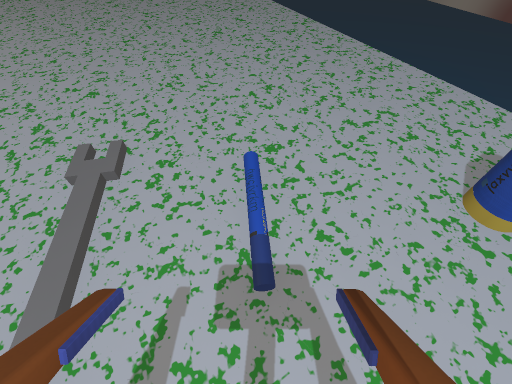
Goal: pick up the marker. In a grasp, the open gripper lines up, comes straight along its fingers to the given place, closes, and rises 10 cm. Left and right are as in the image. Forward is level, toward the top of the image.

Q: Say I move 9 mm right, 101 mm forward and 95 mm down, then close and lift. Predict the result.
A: It's held firmly, and lifts cleanly.

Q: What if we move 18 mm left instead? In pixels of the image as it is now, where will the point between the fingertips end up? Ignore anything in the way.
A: (176, 293)

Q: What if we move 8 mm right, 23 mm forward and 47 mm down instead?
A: (254, 276)

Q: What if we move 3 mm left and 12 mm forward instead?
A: (222, 260)

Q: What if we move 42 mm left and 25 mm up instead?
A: (63, 265)

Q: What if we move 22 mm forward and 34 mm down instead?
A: (238, 268)

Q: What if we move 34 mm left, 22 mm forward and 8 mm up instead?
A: (141, 225)

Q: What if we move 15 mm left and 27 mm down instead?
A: (201, 312)

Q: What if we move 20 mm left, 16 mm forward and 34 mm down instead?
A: (198, 280)
